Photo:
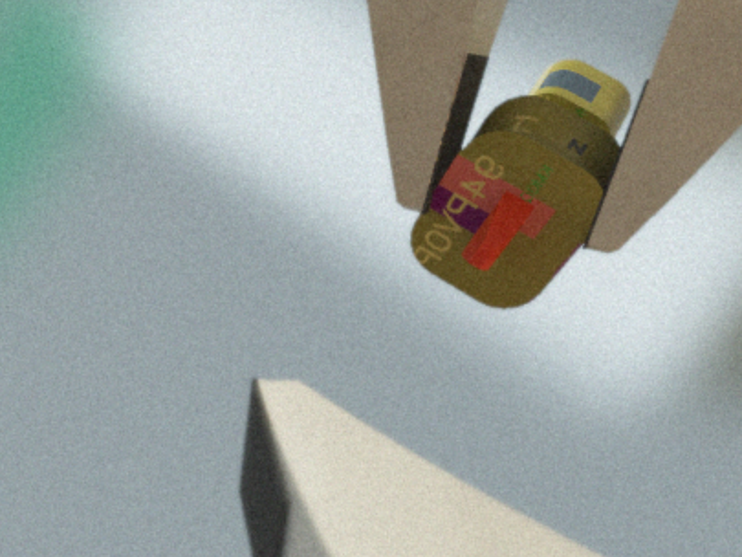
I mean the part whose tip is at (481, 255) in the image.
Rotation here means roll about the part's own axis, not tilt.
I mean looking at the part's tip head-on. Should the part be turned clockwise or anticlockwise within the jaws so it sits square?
anticlockwise

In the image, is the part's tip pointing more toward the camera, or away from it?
toward
